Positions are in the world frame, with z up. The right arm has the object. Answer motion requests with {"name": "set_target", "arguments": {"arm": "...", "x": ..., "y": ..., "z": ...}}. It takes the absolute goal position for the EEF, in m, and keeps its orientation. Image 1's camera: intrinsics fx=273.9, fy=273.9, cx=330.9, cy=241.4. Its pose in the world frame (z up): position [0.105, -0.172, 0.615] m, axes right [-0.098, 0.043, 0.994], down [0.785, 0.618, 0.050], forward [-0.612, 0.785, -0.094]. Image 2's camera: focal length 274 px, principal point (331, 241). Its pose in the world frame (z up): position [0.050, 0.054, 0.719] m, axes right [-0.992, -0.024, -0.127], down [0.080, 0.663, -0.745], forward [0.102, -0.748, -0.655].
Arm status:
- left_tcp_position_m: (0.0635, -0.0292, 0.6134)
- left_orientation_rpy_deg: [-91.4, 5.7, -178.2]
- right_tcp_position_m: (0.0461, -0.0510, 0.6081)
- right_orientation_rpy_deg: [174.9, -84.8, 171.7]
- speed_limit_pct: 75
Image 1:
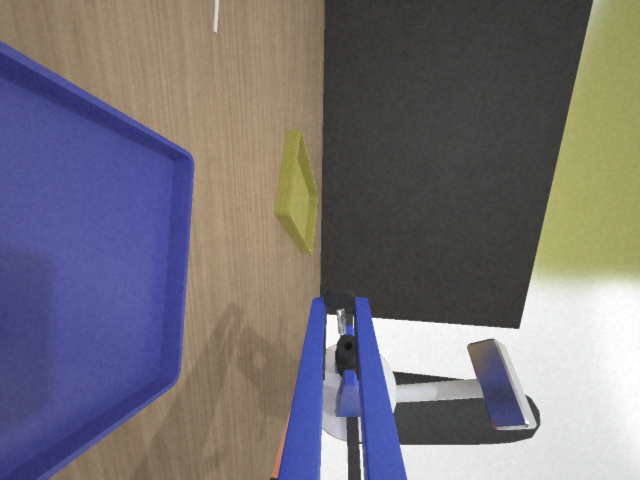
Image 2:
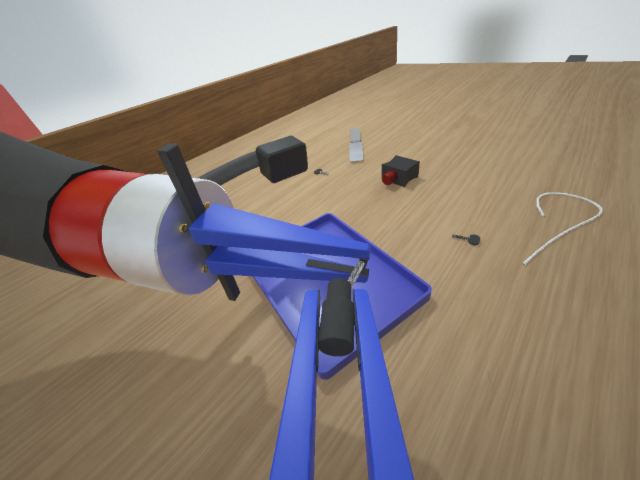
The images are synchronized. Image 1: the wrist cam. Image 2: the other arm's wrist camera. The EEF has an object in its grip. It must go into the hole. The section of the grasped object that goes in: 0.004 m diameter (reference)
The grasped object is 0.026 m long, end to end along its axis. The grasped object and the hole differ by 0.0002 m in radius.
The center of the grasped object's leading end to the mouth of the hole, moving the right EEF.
{"name": "set_target", "arguments": {"arm": "right", "x": 0.0512, "y": -0.0469, "z": 0.6114}}
